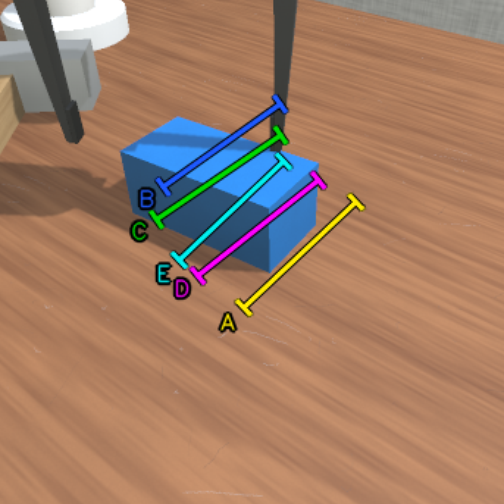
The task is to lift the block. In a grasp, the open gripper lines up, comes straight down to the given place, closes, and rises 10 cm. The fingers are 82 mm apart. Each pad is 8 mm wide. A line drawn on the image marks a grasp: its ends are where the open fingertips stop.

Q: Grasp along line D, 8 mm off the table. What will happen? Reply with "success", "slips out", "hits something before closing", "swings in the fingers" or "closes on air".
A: success
